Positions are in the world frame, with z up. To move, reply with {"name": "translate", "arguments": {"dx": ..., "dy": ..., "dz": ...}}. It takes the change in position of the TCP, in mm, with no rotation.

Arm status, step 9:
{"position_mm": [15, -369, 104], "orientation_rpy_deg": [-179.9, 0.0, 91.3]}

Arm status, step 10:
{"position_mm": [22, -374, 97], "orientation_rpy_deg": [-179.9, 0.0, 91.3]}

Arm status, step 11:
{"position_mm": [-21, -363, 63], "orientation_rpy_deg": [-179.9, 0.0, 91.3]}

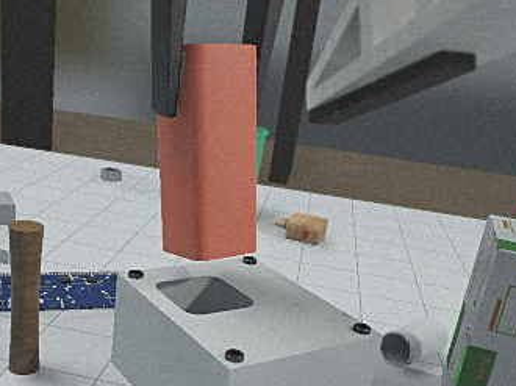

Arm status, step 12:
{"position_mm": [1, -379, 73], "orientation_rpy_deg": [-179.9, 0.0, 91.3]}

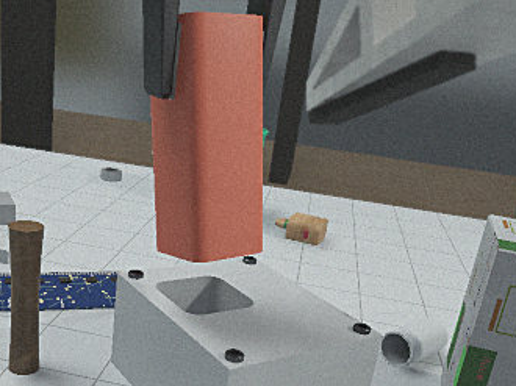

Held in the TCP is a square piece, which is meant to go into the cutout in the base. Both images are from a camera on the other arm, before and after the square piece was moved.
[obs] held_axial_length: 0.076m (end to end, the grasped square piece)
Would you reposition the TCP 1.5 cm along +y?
{"name": "translate", "arguments": {"dx": 0, "dy": 15, "dz": 0}}
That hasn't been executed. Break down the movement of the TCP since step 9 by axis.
[-14, -10, -31]
